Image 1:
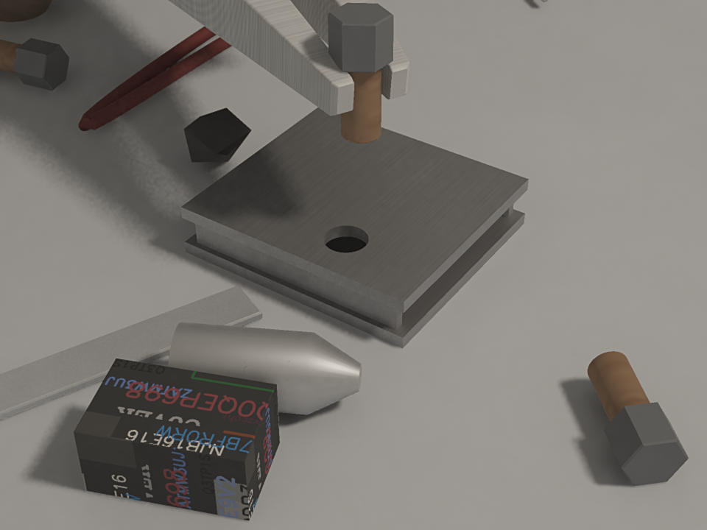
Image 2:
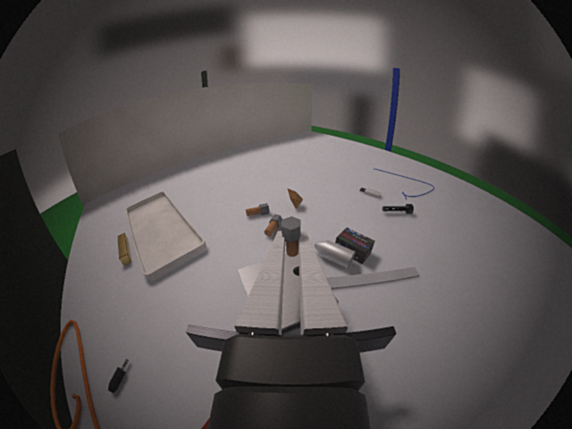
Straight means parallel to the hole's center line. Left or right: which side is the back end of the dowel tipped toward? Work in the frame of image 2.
Left

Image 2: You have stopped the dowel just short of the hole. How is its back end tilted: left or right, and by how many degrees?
Left, 1.8°

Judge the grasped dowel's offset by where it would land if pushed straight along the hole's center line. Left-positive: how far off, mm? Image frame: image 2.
7.3 mm

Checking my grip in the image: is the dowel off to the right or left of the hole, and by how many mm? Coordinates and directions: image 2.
Left, 7.3 mm

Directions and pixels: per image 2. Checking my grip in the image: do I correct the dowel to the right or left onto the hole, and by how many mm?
Right, 7.3 mm

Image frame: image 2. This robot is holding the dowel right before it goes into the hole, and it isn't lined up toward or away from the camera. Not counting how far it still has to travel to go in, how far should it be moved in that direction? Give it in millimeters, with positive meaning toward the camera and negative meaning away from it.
-4.3 mm

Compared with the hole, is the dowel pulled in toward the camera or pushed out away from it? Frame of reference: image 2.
Pulled in

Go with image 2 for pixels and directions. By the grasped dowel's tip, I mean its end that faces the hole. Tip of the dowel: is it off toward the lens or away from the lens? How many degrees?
Away from the lens, 4.1°

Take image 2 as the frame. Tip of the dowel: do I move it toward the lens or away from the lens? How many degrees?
Toward the lens, 4.1°

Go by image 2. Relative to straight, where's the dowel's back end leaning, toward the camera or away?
It's leaning toward the camera.
